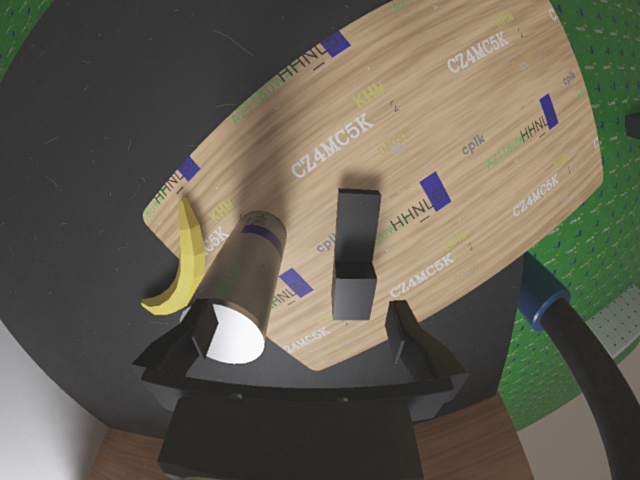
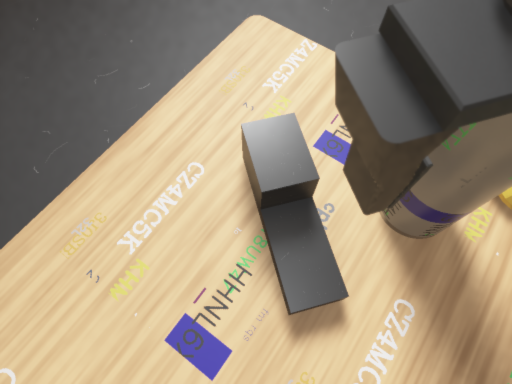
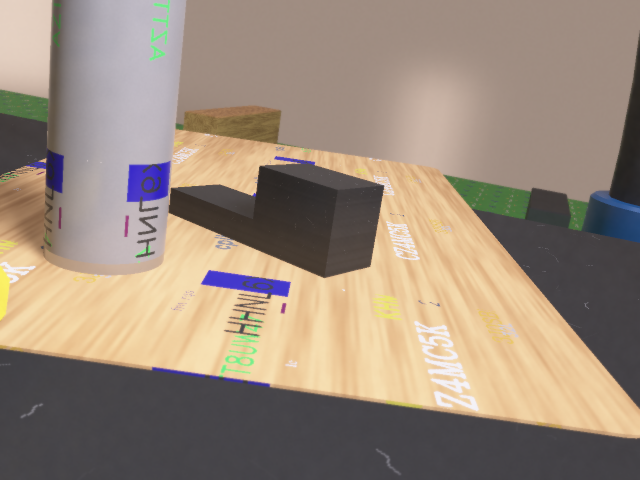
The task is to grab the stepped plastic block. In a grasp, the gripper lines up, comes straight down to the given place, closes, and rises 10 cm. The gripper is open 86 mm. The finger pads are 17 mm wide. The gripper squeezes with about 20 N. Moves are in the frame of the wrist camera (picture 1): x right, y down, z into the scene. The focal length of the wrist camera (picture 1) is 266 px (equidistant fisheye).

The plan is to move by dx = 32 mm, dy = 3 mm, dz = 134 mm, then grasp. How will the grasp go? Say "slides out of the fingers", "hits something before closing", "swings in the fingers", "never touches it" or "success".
success

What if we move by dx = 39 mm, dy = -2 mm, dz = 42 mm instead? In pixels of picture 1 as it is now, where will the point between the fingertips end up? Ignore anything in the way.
(364, 293)

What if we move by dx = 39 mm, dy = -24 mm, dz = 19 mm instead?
(372, 262)
